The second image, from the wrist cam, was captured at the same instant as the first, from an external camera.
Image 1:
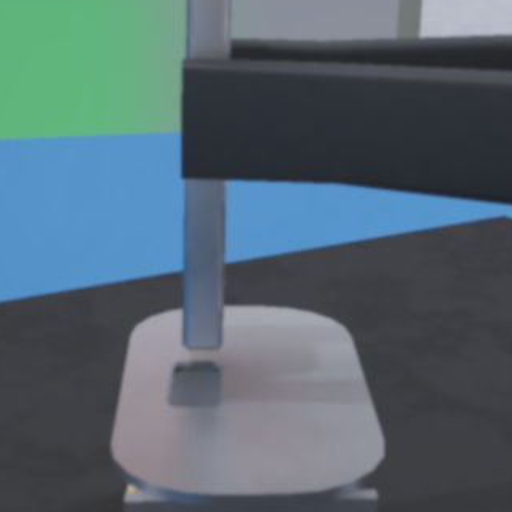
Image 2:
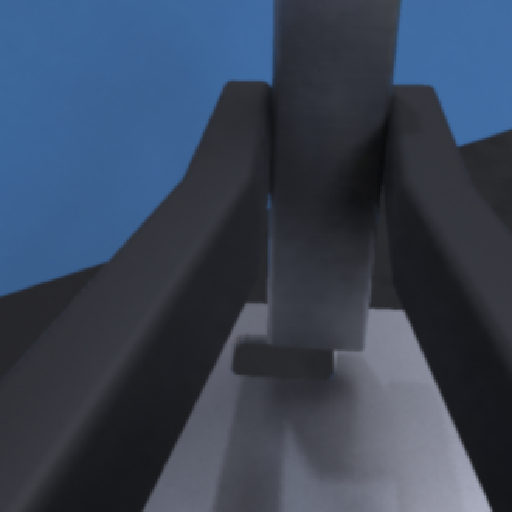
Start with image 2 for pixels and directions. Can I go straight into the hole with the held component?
Not yet. Shift the held component 7 mm to the left and 1 mm further from the camera. Then guide it straight in.
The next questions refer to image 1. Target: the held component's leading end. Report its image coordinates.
x=202, y=334
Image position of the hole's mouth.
x=195, y=383
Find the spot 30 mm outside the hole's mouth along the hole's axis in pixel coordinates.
x=197, y=243
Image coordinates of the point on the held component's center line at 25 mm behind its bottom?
x=204, y=218
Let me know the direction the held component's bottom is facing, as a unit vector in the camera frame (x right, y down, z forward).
[-0.05, 0.96, 0.26]
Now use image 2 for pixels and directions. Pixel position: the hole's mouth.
x=283, y=356
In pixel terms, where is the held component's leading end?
x=315, y=336
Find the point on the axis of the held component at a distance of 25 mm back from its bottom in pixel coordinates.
x=321, y=246
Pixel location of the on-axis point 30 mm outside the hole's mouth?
x=283, y=251
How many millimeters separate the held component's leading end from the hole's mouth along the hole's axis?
8 mm
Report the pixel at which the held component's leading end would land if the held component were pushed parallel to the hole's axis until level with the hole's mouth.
x=315, y=362
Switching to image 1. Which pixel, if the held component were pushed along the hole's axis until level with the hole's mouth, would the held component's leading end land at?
x=202, y=369
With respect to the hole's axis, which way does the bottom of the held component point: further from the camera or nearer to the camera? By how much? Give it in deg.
1° nearer
